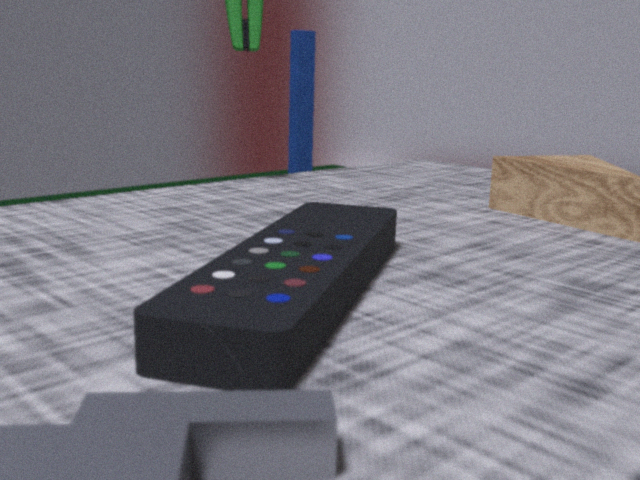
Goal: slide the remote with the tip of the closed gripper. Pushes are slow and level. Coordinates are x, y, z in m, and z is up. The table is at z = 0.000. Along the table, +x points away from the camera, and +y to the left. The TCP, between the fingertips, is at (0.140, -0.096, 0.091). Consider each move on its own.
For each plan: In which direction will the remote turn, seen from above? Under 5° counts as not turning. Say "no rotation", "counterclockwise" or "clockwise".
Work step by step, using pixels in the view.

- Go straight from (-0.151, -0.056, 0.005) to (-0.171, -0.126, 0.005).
Center of mass: (299, 269)
Path: (6, 337) to (243, 373)
Looking along the push, its line passes 0.084 m right of the center of mass.
Pushing on the right turns it counterclockwise.
Answer: counterclockwise

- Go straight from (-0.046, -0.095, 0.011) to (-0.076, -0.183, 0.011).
Center of mass: (299, 269)
Path: (200, 236) to (413, 260)
Looking along the push, its line passes 0.024 m left of the center of mass.
Pushing on the left turns it clockwise.
Answer: clockwise

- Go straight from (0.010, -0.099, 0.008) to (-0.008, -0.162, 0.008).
Center of mass: (299, 269)
Path: (226, 216) to (352, 227)
Looking along the push, its line passes 0.083 m left of the center of mass.
Pushing on the left turns it clockwise.
Answer: clockwise

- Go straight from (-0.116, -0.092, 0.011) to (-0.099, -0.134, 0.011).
Center of mass: (299, 269)
Path: (157, 284) to (285, 273)
Looking along the push, its line passes 0.009 m right of the center of mass.
Pushing on the right turns it counterclockwise.
Answer: counterclockwise

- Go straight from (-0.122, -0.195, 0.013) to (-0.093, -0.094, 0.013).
Center of mass: (299, 269)
Path: (467, 292) to (176, 260)
Looking along the push, its line passes 0.019 m left of the center of mass.
Pushing on the left turns it clockwise.
Answer: clockwise

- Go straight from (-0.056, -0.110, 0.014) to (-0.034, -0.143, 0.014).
Center of mass: (299, 269)
Path: (232, 235) to (311, 225)
Looking along the push, its line passes 0.042 m left of the center of mass.
Pushing on the left turns it clockwise.
Answer: clockwise

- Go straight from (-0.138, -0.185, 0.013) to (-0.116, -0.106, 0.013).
Center of mass: (299, 269)
Path: (443, 310) to (199, 281)
Looking along the push, its line passes 0.037 m left of the center of mass.
Pushing on the left turns it clockwise.
Answer: clockwise

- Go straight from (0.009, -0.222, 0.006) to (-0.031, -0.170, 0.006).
Center of mass: (299, 269)
Path: (467, 227) to (370, 244)
Looking along the push, its line passes 0.026 m right of the center of mass.
Pushing on the right turns it counterclockwise.
Answer: counterclockwise
